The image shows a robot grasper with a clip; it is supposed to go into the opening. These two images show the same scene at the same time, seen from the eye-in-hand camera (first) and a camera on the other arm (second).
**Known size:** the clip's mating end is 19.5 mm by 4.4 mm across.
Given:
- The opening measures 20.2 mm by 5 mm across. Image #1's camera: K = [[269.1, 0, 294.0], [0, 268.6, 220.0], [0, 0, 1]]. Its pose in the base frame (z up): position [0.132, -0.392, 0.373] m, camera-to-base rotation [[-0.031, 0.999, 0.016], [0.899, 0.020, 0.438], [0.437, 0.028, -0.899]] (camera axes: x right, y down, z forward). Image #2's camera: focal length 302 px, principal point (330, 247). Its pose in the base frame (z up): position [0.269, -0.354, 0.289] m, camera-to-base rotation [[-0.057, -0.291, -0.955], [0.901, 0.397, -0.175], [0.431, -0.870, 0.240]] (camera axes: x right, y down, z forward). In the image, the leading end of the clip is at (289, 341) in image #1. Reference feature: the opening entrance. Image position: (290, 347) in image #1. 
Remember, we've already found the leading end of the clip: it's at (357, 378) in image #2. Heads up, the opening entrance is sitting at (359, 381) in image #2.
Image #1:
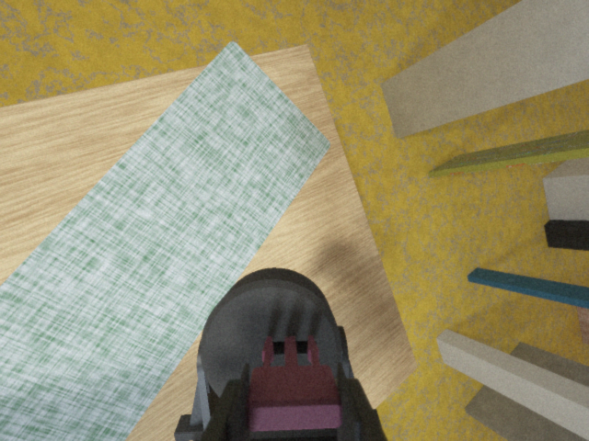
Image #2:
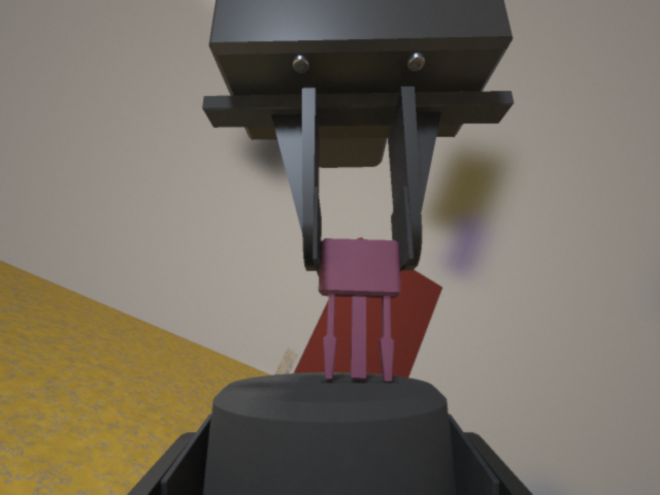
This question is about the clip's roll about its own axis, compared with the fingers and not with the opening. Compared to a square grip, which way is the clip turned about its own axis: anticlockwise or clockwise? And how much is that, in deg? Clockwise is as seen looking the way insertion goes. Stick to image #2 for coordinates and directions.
0 degrees
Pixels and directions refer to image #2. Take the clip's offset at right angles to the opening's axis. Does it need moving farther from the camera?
No.
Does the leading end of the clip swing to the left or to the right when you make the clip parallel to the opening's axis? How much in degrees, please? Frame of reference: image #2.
right, 2 degrees
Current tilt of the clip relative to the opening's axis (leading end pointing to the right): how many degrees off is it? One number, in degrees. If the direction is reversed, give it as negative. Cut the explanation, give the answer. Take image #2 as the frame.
-2
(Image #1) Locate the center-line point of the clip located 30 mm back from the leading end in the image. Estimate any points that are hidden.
(293, 393)
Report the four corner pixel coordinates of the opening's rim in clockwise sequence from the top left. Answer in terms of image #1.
(264, 341), (316, 340), (317, 353), (264, 354)
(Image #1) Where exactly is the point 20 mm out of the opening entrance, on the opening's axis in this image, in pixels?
(290, 379)
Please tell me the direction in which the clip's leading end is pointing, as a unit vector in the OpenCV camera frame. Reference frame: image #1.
[-0.04, -0.02, 1.00]
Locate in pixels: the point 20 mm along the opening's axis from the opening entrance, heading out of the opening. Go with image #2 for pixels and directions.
(357, 304)
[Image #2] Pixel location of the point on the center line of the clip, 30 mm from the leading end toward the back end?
(359, 269)
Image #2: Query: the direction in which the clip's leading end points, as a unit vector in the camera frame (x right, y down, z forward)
[-0.04, 0.96, -0.29]
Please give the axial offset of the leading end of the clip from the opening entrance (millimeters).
0.5 mm
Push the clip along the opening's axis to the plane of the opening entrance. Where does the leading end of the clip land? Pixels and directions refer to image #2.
(358, 380)
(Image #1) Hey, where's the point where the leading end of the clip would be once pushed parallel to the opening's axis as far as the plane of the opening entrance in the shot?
(289, 341)
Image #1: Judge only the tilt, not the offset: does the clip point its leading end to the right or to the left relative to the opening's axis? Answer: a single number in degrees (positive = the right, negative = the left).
-2
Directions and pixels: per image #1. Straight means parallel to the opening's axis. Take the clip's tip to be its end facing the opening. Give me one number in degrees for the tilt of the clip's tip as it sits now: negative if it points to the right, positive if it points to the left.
+2°
